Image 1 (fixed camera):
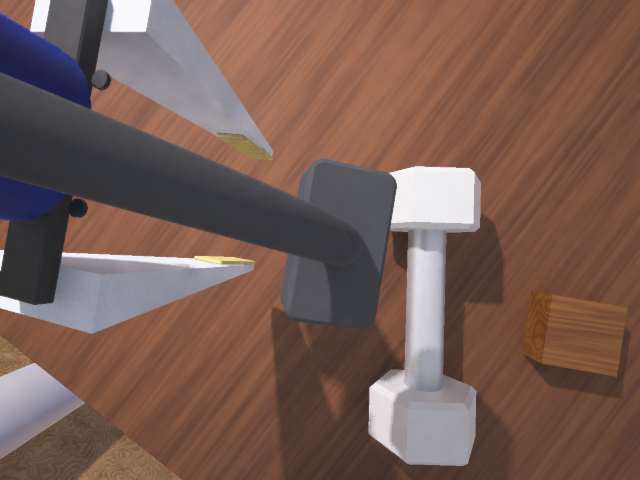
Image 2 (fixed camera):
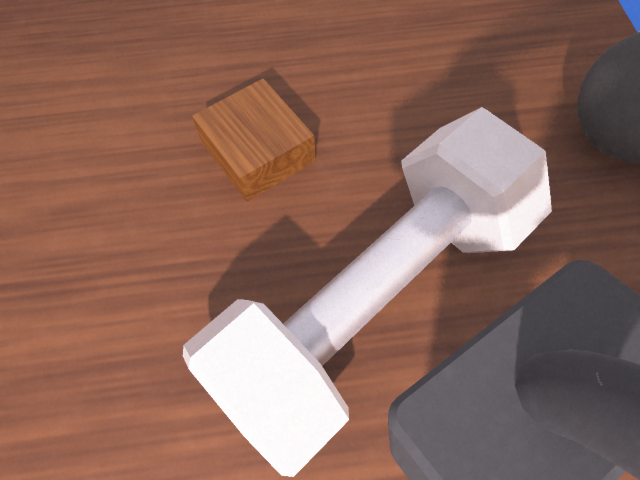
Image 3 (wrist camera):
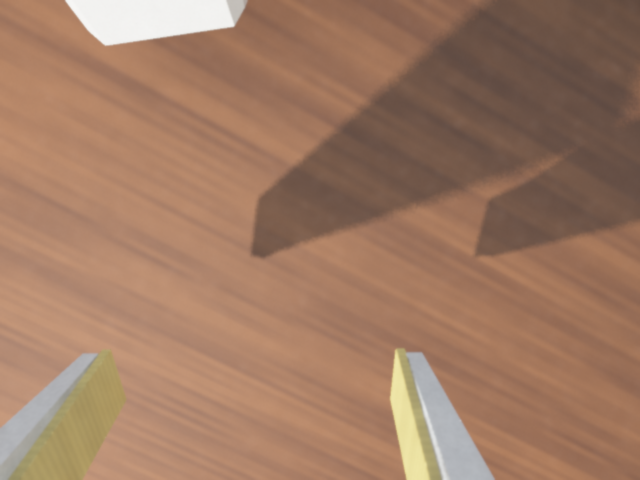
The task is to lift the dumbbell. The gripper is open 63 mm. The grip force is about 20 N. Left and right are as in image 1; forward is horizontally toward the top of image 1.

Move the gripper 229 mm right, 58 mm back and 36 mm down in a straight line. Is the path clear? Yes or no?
No
